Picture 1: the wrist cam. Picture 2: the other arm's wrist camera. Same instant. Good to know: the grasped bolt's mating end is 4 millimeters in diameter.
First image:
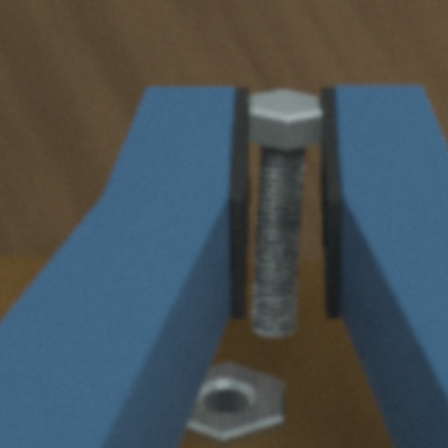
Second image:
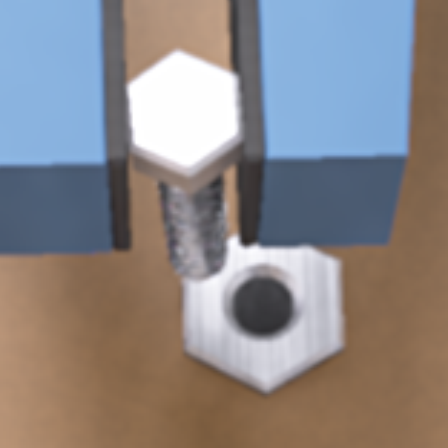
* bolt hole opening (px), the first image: [225, 396]
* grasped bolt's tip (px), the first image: [273, 328]
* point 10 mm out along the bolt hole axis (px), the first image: [225, 299]
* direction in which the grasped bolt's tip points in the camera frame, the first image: [-0.05, 0.95, 0.32]
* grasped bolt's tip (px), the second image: [198, 253]
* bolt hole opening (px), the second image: [262, 302]
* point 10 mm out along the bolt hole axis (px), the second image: [266, 238]
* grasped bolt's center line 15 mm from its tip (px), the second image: [188, 158]
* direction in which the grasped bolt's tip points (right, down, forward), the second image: [0.03, 0.12, 0.99]
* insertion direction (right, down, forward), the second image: [-0.01, 0.18, 0.98]
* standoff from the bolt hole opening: 7.4 mm
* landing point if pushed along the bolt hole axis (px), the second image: [199, 299]
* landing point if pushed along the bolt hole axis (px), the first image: [272, 398]
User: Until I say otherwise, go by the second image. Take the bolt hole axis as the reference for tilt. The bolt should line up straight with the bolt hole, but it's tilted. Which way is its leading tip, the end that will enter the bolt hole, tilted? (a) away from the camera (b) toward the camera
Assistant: a
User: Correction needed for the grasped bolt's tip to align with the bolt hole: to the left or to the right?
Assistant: right
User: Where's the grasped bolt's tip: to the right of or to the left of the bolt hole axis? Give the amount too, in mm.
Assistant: 4.3 mm left
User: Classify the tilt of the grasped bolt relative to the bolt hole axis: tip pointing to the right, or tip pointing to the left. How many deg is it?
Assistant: 2° right
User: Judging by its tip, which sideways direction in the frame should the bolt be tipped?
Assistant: Left
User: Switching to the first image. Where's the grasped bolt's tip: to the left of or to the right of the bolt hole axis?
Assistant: right
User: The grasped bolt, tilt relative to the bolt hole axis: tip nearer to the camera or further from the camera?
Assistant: nearer
